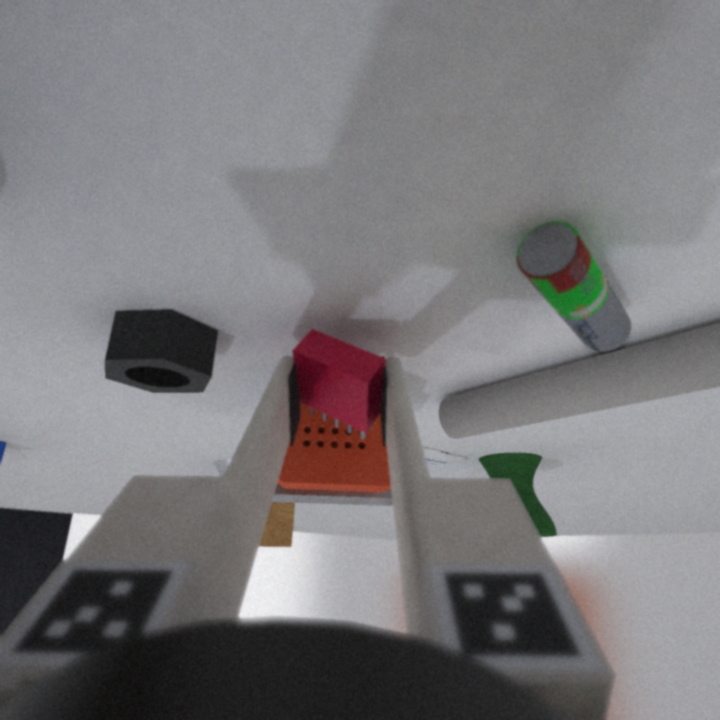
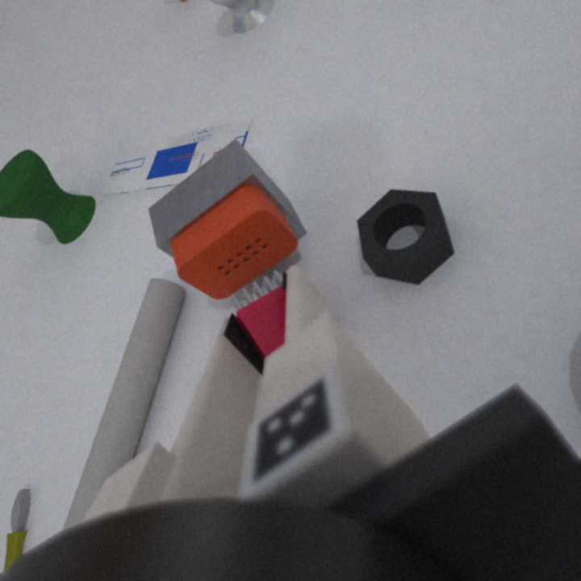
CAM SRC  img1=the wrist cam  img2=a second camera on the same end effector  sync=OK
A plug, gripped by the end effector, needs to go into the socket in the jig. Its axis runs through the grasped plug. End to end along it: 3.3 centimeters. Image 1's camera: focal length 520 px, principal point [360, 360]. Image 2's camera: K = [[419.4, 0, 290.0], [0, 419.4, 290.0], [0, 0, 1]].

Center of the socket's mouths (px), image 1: [334, 437]
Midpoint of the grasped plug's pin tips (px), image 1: [340, 419]
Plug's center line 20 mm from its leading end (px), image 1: [339, 382]
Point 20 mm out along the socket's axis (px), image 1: [337, 423]
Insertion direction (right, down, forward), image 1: [-0.09, 0.37, 0.92]
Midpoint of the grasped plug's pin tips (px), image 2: [254, 285]
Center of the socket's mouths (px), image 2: [243, 257]
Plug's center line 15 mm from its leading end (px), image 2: [273, 314]
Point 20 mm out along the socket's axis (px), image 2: [257, 292]
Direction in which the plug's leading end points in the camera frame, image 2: [-0.55, -0.79, 0.27]
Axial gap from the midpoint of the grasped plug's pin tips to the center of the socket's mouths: 13.3 mm
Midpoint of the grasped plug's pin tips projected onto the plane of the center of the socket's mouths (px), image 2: [245, 262]
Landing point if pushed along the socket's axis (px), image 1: [338, 428]

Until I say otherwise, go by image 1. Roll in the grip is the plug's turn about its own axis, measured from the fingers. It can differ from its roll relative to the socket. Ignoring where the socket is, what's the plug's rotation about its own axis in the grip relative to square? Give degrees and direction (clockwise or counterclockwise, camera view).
29° clockwise

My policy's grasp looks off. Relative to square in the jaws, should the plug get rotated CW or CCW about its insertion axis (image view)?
CCW

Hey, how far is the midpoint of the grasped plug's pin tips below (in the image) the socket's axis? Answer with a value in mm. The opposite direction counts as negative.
-3.2

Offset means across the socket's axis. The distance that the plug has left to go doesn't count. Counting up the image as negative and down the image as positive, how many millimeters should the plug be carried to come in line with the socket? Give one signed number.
+3.2 mm

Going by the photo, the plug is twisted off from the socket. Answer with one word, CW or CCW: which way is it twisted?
CW

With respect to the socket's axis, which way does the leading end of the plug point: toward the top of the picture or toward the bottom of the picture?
Down

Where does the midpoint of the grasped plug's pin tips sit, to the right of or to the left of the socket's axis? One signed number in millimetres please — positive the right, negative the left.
+1.4

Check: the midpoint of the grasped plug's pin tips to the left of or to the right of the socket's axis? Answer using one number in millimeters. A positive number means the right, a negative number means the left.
+1.4

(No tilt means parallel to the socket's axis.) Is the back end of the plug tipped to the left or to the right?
left

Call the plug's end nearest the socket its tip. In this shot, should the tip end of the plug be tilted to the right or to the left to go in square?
It should be tilted to the left.
